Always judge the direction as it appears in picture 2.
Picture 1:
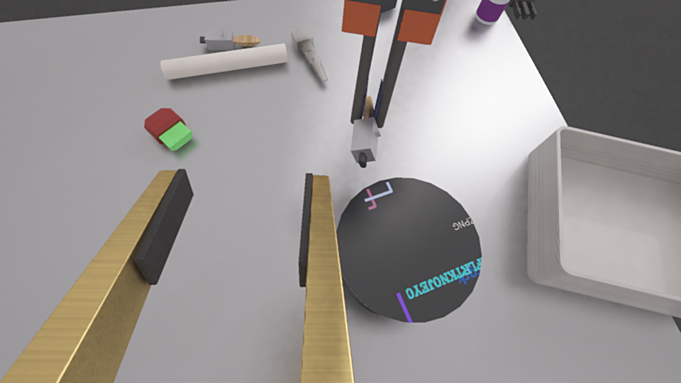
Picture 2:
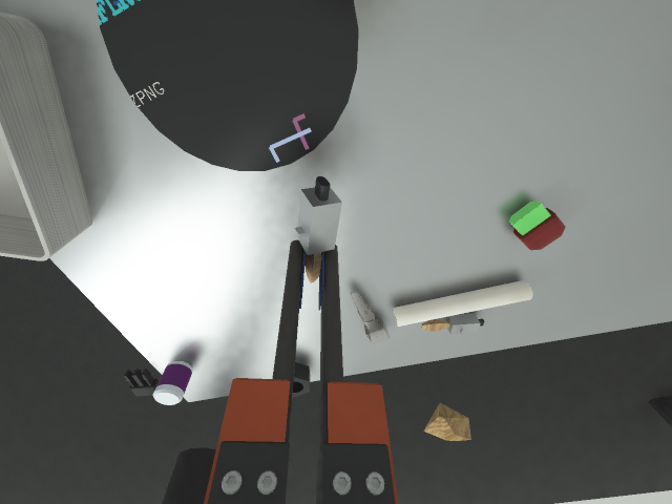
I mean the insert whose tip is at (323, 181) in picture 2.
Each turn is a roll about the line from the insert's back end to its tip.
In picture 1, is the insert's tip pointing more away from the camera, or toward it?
Toward
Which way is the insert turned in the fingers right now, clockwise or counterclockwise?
Counterclockwise
